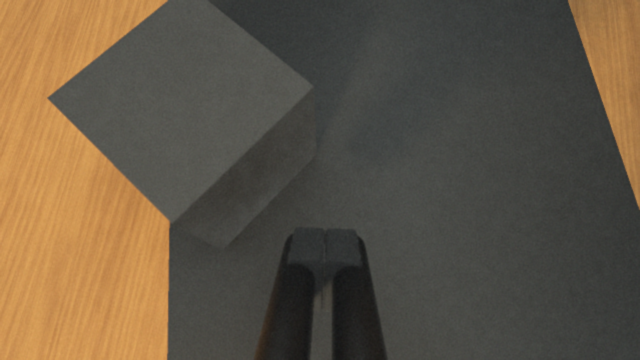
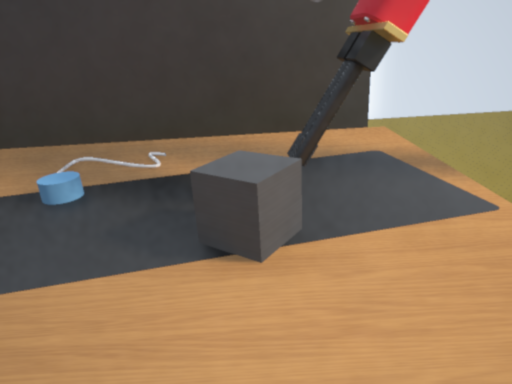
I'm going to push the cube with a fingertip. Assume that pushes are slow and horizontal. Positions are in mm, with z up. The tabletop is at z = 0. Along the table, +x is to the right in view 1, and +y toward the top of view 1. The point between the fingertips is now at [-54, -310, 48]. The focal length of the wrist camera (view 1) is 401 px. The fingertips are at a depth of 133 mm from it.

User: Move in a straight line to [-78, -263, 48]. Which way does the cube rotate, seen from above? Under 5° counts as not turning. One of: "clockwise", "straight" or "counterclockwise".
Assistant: counterclockwise
